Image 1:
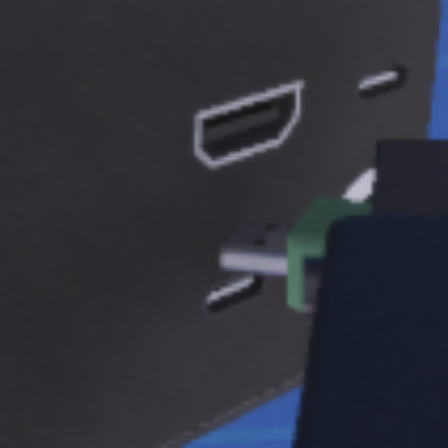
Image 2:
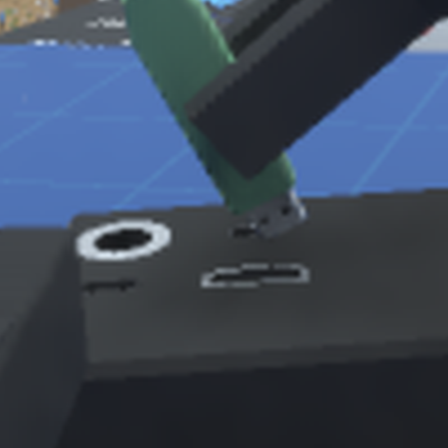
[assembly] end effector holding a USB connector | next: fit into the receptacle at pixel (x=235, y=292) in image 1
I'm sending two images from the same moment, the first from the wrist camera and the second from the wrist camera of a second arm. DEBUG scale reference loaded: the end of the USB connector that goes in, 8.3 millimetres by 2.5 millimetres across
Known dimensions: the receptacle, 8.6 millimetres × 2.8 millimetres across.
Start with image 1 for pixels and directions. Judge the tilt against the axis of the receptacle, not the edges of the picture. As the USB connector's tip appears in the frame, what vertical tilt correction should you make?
Tip tilted up
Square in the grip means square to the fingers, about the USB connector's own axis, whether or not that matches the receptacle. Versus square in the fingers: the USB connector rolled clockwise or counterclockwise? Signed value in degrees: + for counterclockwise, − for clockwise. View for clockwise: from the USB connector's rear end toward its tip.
-7.3
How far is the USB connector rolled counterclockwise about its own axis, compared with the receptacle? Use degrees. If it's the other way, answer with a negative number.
2.7
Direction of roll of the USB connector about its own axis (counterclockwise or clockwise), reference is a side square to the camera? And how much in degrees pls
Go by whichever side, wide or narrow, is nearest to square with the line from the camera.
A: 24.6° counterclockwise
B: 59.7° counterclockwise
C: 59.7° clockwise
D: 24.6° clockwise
A
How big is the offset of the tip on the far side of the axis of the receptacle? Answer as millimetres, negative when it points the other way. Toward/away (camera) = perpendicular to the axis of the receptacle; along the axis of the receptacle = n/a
-7.7
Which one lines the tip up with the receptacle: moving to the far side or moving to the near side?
far side
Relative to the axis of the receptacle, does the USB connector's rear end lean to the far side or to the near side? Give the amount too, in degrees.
far side, 17.8°
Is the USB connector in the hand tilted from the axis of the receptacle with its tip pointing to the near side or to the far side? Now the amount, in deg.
near side, 17.8°
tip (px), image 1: (233, 243)
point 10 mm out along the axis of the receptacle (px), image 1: (312, 323)
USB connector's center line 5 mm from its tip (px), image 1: (282, 249)
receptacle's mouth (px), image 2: (258, 230)
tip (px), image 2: (284, 229)
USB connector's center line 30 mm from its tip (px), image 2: (190, 63)
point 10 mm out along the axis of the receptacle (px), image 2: (252, 172)
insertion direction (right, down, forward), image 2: [0.06, 0.89, 0.46]
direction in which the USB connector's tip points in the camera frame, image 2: [0.44, 0.76, 0.48]
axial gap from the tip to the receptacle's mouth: 3.0 mm
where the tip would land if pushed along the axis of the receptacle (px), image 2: (286, 246)
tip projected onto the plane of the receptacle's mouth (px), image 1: (210, 234)
